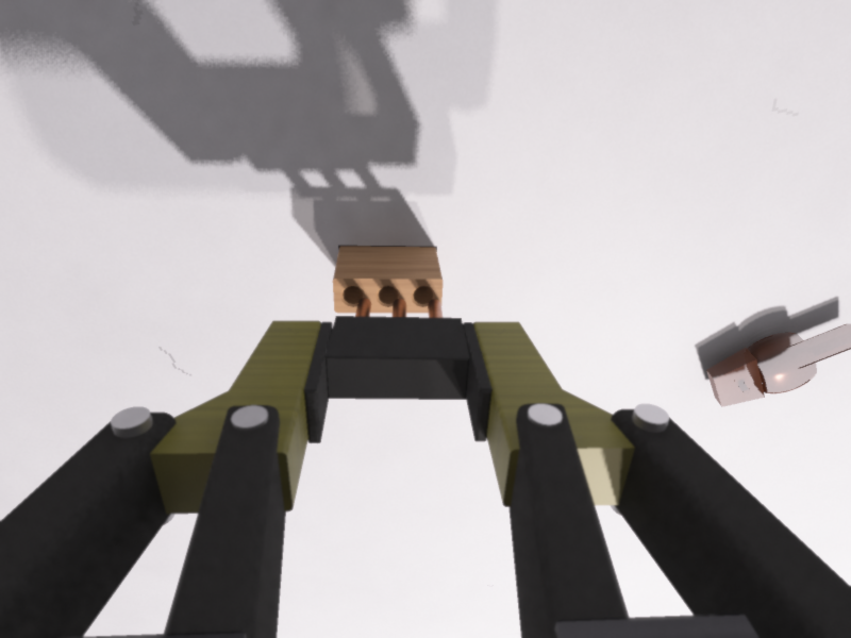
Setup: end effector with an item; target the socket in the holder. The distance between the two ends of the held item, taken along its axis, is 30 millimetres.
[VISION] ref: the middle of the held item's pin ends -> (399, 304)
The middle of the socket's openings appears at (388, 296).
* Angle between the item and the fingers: 1 degree
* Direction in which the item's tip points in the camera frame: [-0.04, -0.46, 0.89]
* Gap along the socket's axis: 0.1 cm
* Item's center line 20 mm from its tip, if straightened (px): (401, 353)
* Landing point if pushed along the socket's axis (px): (399, 303)
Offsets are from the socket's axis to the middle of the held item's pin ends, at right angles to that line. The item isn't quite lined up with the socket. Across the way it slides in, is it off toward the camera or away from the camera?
away
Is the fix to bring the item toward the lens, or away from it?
Toward the lens, 2 mm.
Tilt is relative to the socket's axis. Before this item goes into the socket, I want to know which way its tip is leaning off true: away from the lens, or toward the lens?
Away from the lens
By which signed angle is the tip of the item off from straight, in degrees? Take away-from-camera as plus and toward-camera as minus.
+3°
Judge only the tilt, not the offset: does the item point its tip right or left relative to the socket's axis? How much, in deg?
2 degrees right
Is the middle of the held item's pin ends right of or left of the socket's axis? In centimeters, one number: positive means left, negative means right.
-0.3
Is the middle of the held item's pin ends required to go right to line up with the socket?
No
